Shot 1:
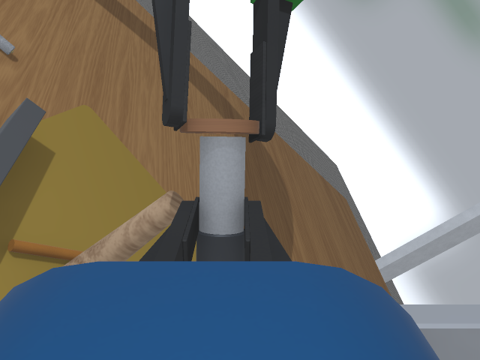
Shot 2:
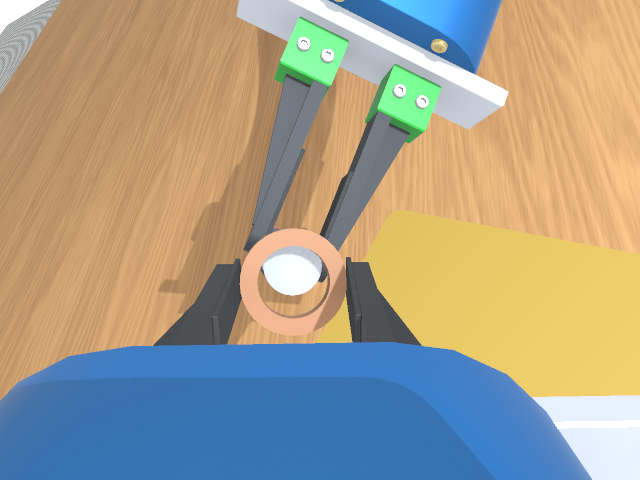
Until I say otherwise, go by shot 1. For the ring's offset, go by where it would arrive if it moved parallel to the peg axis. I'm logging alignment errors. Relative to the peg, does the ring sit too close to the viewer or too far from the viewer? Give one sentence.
It sits too far from the viewer.
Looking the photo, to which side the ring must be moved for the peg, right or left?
Right
